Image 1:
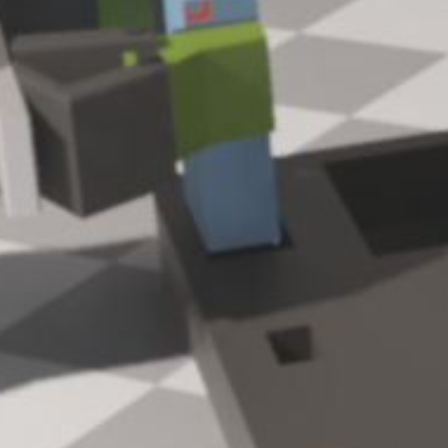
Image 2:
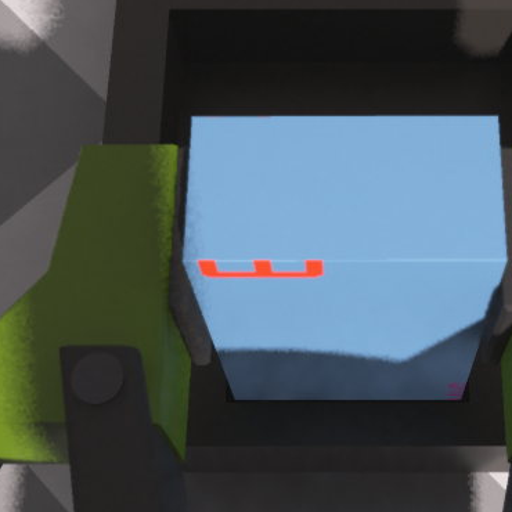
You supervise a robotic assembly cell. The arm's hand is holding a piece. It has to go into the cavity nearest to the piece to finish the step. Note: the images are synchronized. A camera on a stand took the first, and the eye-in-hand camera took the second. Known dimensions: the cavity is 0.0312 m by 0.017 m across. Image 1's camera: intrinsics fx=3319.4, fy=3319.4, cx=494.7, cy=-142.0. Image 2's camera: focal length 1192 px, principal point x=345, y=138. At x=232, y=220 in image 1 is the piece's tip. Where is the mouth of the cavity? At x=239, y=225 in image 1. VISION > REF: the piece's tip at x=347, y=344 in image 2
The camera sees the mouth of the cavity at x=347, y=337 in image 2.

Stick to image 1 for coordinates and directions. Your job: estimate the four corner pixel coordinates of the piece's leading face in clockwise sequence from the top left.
x=185, y=201, x=255, y=190, x=280, y=240, x=207, y=252

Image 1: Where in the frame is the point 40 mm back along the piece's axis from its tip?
x=213, y=28

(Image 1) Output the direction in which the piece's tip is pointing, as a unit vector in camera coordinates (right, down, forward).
[0.07, 0.96, 0.27]

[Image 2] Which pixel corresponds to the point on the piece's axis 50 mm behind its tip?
x=344, y=191

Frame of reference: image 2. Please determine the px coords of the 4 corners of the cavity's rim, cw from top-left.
x=230, y=276, x=464, y=276, x=469, y=402, x=225, y=402

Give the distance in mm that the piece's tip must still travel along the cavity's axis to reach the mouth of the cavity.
1 mm

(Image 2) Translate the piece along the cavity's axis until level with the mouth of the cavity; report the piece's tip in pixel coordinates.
x=347, y=347

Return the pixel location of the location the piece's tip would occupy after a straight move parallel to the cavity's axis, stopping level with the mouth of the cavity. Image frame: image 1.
x=232, y=226

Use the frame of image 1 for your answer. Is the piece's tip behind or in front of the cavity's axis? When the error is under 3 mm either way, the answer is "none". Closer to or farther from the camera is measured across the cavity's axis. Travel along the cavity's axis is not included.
none

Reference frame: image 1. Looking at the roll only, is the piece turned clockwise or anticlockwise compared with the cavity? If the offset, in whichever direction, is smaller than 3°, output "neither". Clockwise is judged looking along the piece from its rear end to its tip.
neither

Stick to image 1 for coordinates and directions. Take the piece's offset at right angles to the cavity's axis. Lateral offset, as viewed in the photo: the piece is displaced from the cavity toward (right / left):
Left

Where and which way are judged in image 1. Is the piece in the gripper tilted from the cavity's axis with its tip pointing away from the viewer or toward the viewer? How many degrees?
0°

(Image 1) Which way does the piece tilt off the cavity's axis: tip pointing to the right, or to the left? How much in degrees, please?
0°

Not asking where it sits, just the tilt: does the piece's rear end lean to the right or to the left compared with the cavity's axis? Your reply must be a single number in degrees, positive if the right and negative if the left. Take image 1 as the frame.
0

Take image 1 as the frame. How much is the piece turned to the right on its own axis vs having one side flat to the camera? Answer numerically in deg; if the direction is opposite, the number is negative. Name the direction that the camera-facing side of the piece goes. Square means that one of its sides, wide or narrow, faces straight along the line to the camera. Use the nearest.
7
